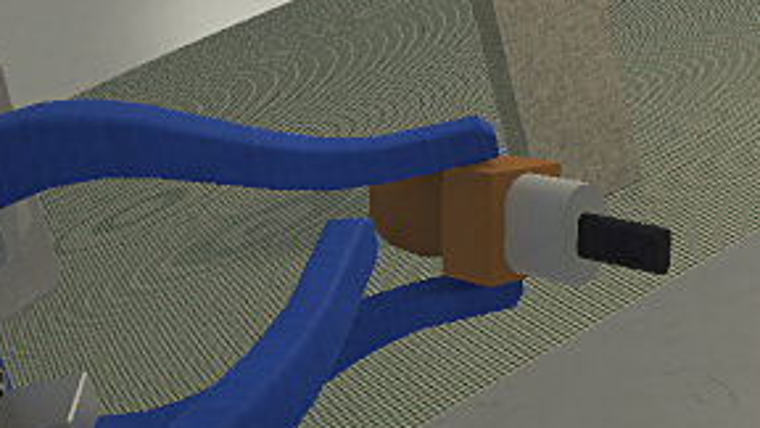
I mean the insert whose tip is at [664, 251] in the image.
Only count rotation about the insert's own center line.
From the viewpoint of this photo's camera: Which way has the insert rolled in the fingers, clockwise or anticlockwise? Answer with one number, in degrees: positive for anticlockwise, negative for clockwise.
-15.1
